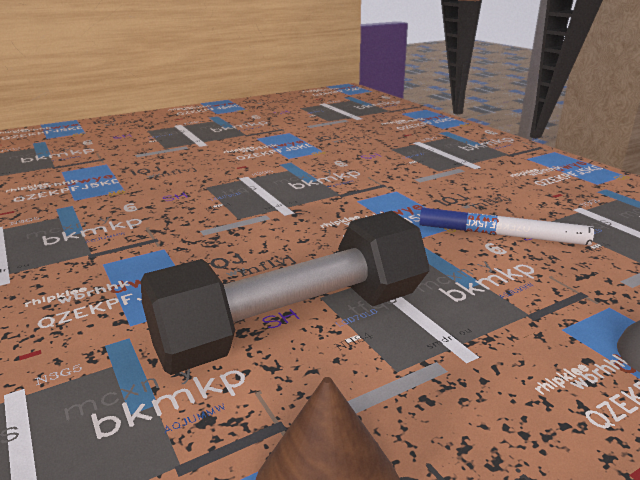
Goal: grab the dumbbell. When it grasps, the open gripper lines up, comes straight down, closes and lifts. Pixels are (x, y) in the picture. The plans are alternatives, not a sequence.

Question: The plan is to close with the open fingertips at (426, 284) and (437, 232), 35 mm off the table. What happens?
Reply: The fingers miss it, and close on air.

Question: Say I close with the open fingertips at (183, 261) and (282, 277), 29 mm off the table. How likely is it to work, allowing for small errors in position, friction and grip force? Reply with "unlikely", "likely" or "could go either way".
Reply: unlikely
